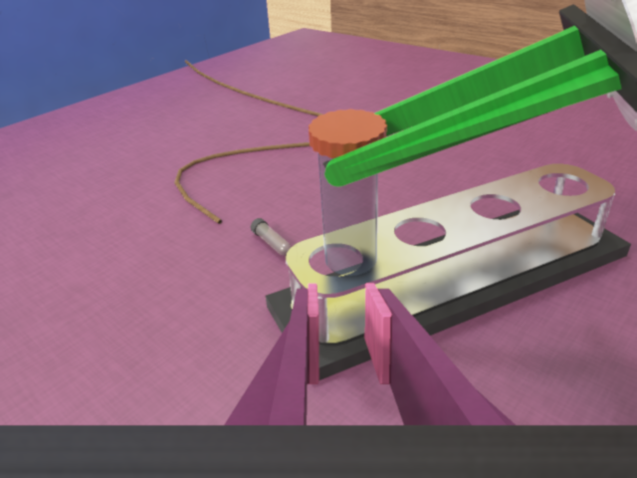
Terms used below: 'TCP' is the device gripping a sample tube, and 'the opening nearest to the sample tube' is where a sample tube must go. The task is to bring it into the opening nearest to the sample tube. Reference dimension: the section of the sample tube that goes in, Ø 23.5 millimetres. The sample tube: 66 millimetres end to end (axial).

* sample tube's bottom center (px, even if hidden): [351, 259]
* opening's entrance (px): [335, 259]
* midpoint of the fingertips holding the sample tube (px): [333, 158]
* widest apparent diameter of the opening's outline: 54 px
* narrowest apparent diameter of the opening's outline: 33 px
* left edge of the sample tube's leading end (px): [327, 260]
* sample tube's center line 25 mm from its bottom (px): [349, 214]
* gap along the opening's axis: 0.6 mm
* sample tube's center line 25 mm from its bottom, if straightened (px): [350, 213]
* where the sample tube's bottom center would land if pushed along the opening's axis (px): [351, 261]
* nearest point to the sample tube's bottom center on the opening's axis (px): [335, 258]
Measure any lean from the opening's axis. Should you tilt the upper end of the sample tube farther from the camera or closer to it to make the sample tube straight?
farther
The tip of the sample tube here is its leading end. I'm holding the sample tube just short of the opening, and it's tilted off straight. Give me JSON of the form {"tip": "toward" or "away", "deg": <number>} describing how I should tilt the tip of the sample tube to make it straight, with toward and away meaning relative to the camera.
{"tip": "toward", "deg": 3}
